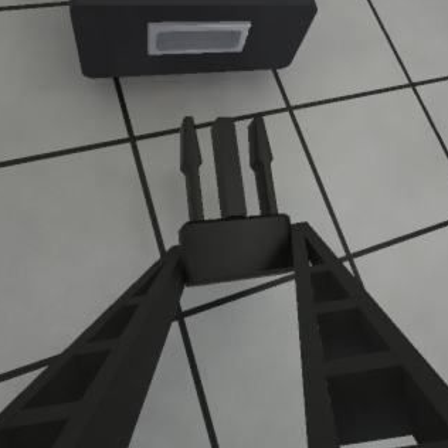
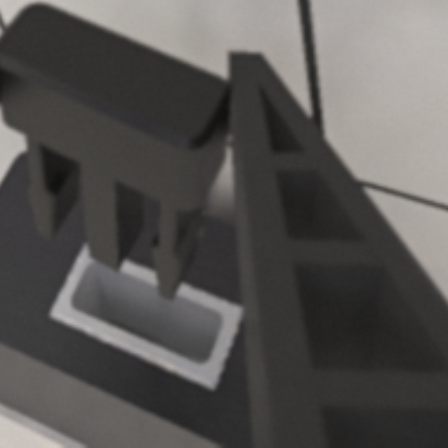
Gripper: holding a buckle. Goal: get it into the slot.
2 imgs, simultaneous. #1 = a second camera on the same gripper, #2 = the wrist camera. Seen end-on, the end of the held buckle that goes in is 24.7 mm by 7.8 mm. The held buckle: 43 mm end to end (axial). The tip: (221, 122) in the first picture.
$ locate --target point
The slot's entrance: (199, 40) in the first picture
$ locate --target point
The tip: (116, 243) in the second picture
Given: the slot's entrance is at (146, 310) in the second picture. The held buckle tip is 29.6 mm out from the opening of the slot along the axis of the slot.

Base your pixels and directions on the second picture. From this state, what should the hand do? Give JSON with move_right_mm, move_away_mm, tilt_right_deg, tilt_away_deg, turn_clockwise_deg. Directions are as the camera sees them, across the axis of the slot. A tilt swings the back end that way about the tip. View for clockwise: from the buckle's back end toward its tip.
{"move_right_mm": 2.0, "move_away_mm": 1.1, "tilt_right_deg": -5, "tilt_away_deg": -1, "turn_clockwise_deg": -3}
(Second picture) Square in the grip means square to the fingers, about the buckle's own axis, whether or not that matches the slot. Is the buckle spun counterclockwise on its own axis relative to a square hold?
No
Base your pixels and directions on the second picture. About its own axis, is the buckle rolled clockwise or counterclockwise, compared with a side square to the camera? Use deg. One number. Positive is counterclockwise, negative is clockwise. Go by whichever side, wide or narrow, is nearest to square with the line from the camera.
-32
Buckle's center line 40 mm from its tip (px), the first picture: (240, 267)
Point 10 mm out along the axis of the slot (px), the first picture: (205, 67)
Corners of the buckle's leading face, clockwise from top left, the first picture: (184, 116), (263, 116), (255, 127), (179, 128)
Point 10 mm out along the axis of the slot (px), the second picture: (140, 286)
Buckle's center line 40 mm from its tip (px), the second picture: (109, 80)
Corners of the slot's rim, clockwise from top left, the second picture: (90, 257), (226, 314), (206, 368), (66, 306)
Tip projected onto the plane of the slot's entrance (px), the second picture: (135, 320)
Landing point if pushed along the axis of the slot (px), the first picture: (203, 36)
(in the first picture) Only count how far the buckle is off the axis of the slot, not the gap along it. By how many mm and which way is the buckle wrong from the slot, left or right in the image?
1.4 mm right
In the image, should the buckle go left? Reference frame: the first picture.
Yes
